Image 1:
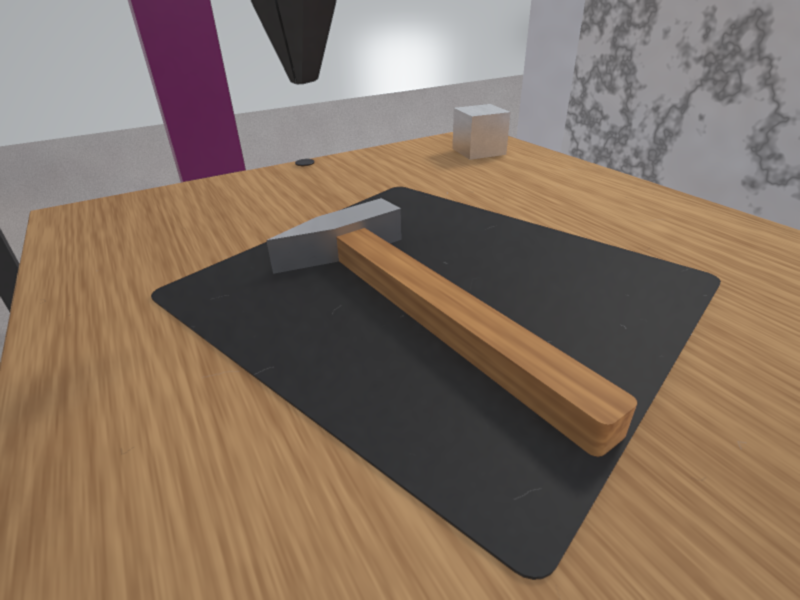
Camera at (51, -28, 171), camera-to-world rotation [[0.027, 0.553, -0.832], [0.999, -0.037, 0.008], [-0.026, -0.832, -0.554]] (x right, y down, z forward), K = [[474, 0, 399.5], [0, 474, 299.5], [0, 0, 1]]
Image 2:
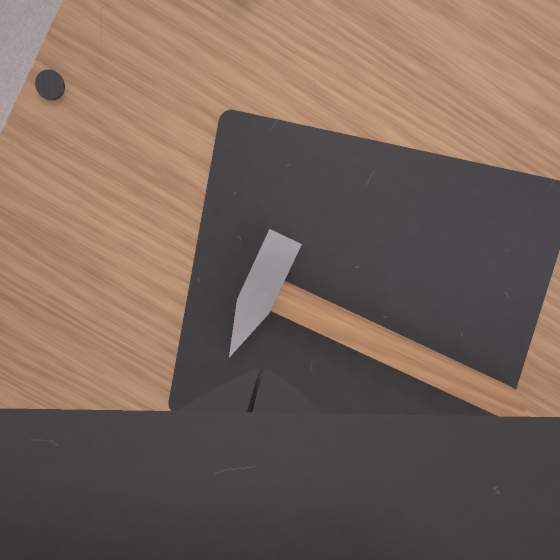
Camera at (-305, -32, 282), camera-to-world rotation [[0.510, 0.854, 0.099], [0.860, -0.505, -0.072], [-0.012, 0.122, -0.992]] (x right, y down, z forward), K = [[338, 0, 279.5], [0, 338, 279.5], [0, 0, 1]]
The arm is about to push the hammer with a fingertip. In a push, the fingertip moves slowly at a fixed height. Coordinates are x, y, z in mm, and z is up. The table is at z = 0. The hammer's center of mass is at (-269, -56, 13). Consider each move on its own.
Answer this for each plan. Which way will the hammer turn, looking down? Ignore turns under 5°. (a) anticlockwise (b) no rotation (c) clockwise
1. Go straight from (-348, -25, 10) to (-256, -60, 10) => b
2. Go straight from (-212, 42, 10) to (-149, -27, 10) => c
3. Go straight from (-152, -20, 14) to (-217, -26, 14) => a
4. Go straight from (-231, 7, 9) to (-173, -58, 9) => c
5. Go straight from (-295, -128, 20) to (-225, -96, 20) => a
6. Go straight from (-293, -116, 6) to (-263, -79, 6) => a
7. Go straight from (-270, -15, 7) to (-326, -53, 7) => a
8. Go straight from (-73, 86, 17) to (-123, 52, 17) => b
